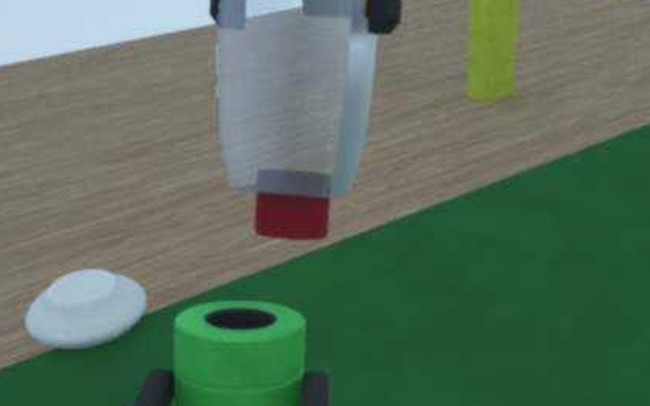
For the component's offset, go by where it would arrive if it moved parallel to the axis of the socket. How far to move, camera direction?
13.0 mm away from the camera.

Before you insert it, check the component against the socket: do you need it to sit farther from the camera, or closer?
Farther

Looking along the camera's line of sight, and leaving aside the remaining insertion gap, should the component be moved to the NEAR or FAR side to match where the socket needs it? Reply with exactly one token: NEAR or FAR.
FAR

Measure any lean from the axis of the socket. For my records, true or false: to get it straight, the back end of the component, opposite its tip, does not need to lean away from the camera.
True

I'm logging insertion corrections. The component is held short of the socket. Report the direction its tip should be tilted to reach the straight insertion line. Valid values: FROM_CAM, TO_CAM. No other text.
FROM_CAM

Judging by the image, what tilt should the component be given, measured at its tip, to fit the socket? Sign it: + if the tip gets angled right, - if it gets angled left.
2°

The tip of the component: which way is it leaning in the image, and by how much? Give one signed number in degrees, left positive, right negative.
2°

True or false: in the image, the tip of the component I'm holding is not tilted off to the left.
False

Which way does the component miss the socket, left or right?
right

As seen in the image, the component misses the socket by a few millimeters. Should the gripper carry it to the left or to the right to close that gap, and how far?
To the left, 8.9 mm

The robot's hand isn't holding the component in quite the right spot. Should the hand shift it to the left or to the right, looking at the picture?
It should shift it to the left.
